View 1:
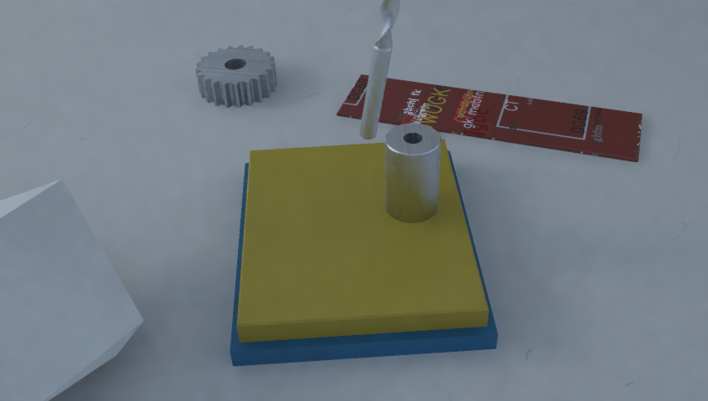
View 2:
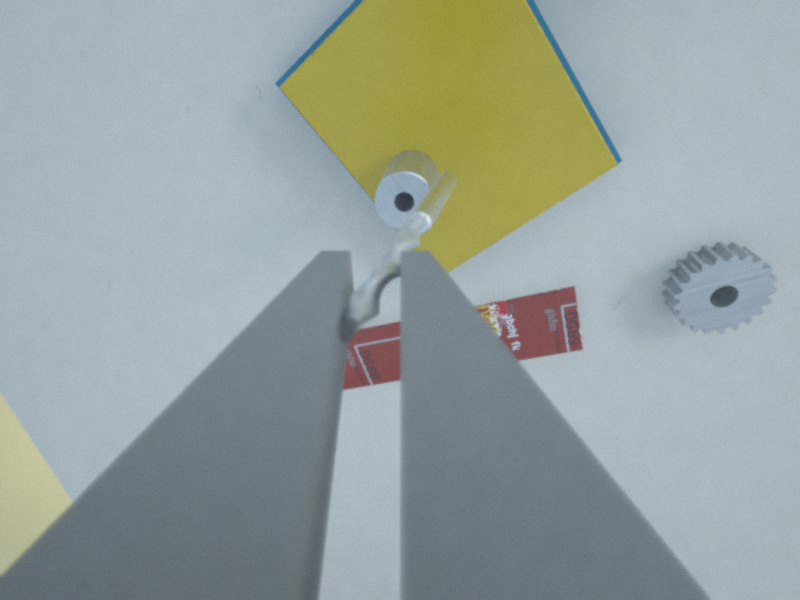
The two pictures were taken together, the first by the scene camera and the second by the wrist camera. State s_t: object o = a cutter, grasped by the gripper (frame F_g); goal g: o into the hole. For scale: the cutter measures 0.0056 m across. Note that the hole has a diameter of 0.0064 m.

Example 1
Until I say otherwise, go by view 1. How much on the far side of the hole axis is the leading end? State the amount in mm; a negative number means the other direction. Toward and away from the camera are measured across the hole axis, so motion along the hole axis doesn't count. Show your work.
View 1: leading end at [367, 135], hole at [412, 138]
View 2: leading end at [448, 179], hole at [404, 202]
Let g be the gap along the axis, d the offset away from view 1's camera, and s the offset to the right in view 1
s ≈ -15.1 mm
In view 1 it looks 0.7 mm out along the axis: 0.82 g + 0.57 d + 0.02 s = 0.7
In view 2 it looks 10.7 mm across the axis (right is positive): 0.75 d - 0.66 s = 10.7
Solving: g = 0.5 mm, d = 1.0 mm
So: 1.0
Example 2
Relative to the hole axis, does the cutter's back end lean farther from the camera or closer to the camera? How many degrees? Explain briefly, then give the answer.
Leading end at [367, 135]
30 mm back along its center line: [380, 60]
If it were straight, that would be at [365, 55]
The difference has a component of 4.4 px closer to the camera
At about 1.6 px/mm, that's 4.4 / 1.6 = 2.8 mm
Its back end leans asin(2.8 / 30) = 5° that way, so its leading end points farther from the camera
So: 5° closer
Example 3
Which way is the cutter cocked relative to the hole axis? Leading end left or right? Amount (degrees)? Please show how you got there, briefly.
Leading end at [367, 135]
30 mm back along its center line: [380, 60]
If it were straight, that would be at [365, 55]
The difference has a component of 15.1 px right
At about 3.24 px/mm, that's 15.1 / 3.24 = 4.7 mm
Its back end leans asin(4.7 / 30) = 9° that way, so its leading end points left
So: 9° left
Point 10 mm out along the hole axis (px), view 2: [401, 213]
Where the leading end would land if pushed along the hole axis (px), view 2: [448, 179]
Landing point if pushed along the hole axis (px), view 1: [367, 136]
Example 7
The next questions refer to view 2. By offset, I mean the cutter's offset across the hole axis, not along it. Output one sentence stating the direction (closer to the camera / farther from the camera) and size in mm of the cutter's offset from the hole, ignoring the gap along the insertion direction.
The cutter is 9.2 mm closer to the camera.
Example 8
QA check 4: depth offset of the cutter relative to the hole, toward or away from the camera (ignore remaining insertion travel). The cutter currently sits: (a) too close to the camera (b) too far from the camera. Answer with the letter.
a
